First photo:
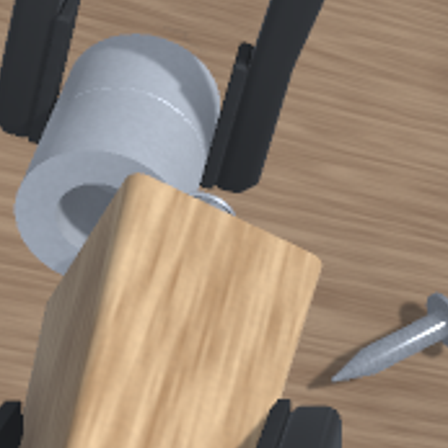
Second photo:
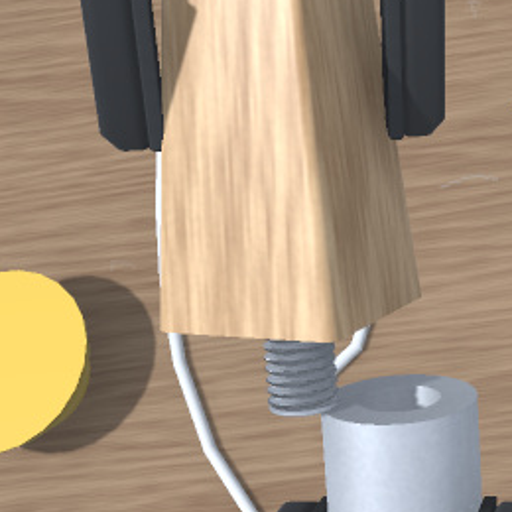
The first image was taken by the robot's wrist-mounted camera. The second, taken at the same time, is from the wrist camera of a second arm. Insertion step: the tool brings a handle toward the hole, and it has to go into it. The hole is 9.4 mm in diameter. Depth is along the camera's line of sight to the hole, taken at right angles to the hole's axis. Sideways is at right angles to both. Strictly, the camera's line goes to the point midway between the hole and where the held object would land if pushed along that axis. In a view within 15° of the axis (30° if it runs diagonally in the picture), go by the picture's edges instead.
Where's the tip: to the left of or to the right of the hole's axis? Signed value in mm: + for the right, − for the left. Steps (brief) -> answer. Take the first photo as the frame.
Tip at (200, 219), hole at (100, 219)
Gap along the axis ≈ 0.2 mm
Pushed straight in, it lands at (201, 218)
Its miss has a component of 95.8 px to the right
Scale that way ≈ 9.61 px/mm
Offset = 95.8 / 9.61 = 10.0 mm
=> 10.0
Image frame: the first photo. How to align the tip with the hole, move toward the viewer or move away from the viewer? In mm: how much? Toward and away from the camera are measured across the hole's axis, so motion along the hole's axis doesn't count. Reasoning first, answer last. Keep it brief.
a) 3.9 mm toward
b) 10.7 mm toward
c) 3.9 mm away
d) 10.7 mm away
The first photo: tip at (200, 219), hole at (100, 219)
The second photo: tip at (304, 406), hole at (399, 398)
Let g be the gap along the axis, d the offset away from the first photo's camera, and s the offset to the right in the first photo
s ≈ 10.0 mm
In the first photo it looks -3.2 mm out along the axis: 0.62 g + 0.78 d - 0.03 s = -3.2
In the second photo it looks -0.1 mm out along the axis: 0.95 g + 0.31 d + 0.09 s = -0.1
Solving: g = 0.2 mm, d = -3.9 mm
=> c
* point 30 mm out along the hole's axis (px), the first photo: (30, 411)
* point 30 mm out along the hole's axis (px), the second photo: (385, 143)
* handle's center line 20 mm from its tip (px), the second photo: (290, 234)
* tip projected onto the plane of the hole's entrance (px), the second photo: (304, 408)
